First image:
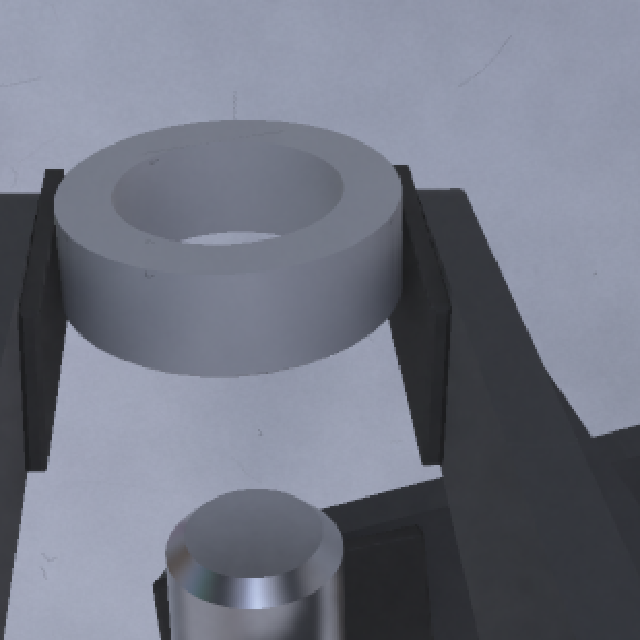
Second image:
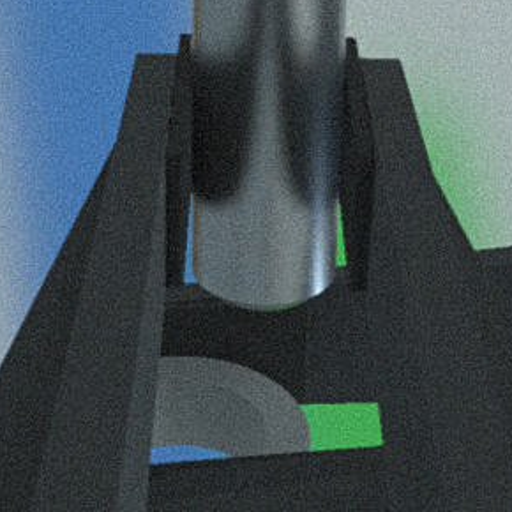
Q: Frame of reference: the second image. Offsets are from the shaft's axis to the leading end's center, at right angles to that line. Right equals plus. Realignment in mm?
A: 8.8 mm
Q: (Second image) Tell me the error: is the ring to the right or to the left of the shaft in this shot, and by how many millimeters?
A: To the left, 8.8 millimeters
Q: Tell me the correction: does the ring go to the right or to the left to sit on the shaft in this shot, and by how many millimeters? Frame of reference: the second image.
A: To the right, 8.8 millimeters
